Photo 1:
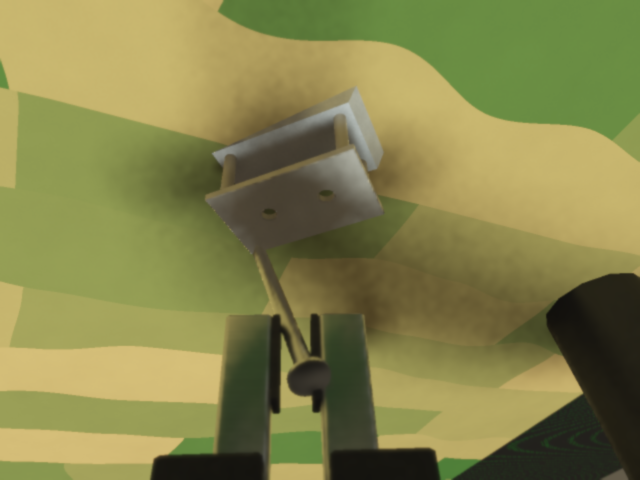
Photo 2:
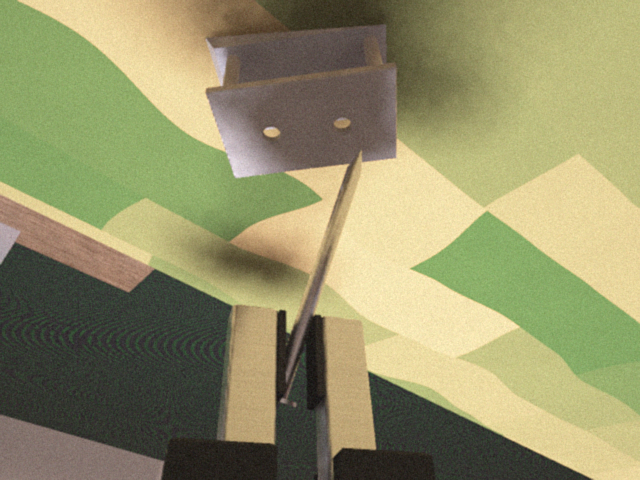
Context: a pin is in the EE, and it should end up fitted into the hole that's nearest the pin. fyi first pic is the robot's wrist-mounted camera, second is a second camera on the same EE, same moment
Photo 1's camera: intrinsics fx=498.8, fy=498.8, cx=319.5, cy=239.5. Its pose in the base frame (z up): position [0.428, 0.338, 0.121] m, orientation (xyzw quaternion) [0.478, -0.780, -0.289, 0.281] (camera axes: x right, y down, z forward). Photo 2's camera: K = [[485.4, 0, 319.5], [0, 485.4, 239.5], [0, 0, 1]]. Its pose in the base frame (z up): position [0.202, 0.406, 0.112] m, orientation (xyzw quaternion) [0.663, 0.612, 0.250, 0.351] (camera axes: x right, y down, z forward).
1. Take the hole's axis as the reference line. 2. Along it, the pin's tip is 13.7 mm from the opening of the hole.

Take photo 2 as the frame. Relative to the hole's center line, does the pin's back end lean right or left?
Left
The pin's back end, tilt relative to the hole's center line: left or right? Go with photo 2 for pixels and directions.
Left
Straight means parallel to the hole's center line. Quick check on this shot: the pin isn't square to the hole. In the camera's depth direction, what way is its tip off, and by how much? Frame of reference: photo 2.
Toward the camera, 18°
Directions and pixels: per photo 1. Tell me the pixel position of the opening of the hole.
(269, 215)
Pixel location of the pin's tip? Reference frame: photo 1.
(256, 245)
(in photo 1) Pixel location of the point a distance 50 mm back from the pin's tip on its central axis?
(284, 315)
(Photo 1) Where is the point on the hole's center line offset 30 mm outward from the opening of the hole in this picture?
(266, 277)
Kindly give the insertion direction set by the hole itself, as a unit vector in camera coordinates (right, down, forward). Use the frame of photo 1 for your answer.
[-0.04, -0.76, 0.64]
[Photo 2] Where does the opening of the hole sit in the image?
(342, 126)
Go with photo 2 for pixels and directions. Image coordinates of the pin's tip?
(360, 150)
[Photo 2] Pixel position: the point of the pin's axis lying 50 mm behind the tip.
(310, 299)
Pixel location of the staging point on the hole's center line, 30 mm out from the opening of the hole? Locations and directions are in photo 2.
(349, 188)
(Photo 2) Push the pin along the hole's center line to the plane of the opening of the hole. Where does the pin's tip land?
(357, 124)
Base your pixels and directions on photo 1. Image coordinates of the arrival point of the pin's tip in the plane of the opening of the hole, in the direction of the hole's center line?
(258, 218)
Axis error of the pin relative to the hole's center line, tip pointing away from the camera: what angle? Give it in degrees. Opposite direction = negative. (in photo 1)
+27
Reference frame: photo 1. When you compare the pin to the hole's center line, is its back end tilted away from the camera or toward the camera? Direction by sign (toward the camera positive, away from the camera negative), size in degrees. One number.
+27
